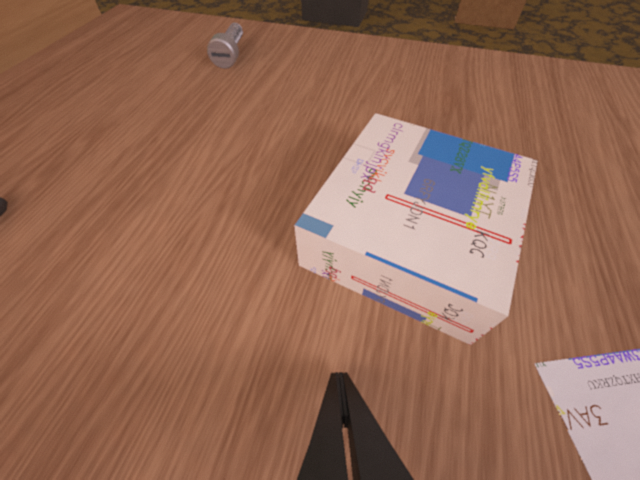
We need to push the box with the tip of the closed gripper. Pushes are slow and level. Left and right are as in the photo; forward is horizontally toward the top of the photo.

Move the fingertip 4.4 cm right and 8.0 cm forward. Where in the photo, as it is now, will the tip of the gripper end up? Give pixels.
(402, 246)

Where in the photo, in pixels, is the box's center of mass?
(416, 213)

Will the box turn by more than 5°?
No.
